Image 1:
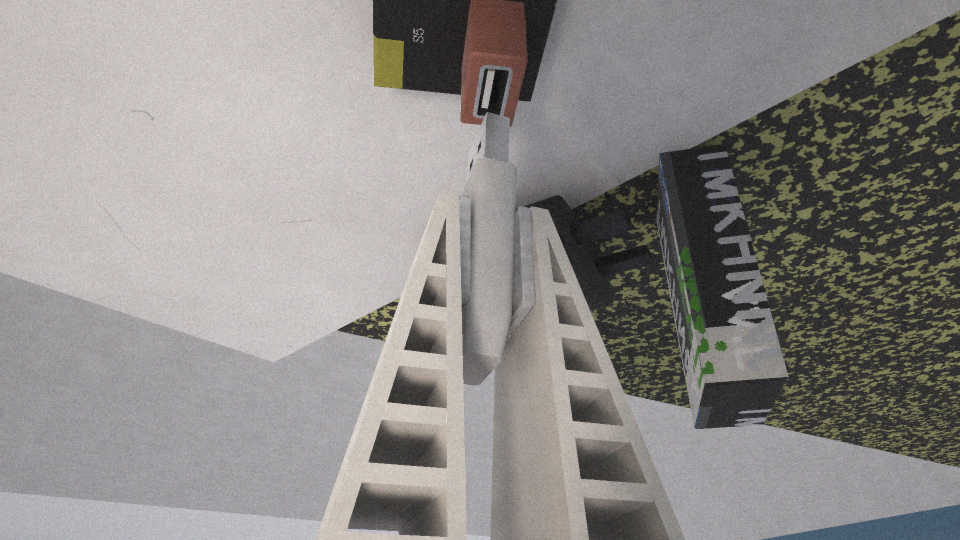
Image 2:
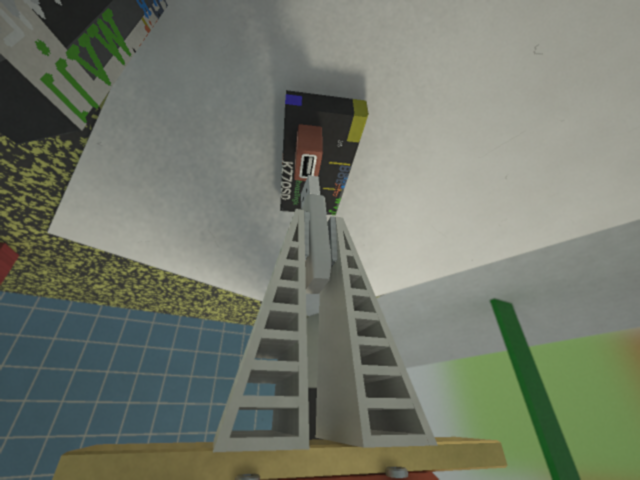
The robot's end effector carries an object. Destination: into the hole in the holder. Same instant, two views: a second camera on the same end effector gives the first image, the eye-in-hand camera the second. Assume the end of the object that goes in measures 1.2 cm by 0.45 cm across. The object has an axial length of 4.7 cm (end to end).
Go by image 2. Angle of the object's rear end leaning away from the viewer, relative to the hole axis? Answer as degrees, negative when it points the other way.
-1.3

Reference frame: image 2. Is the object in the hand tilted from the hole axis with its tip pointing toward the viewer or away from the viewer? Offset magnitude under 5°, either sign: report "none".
none
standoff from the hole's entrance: 11.3 mm
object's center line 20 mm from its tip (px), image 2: [311, 222]
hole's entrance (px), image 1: [492, 93]
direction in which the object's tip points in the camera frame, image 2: [-0.06, -0.84, 0.54]
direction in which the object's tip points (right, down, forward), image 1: [0.06, -0.86, 0.51]
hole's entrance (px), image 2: [307, 166]
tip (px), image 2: [309, 185]
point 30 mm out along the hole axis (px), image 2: [306, 220]
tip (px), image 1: [488, 135]
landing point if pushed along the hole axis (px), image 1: [488, 93]

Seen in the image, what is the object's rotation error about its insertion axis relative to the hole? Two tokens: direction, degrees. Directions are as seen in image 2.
clockwise 9.3

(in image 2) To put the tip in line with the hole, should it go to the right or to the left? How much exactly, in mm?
left, 0.8 mm
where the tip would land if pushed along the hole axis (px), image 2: [309, 167]

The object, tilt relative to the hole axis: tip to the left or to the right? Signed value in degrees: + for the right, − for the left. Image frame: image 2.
-3.3

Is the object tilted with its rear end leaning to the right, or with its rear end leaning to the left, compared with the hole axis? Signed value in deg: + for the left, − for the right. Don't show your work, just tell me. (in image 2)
-3.3
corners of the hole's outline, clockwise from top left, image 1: [484, 67], [509, 70], [499, 117], [476, 114]
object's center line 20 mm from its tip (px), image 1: [482, 223]
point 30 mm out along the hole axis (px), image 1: [494, 216]
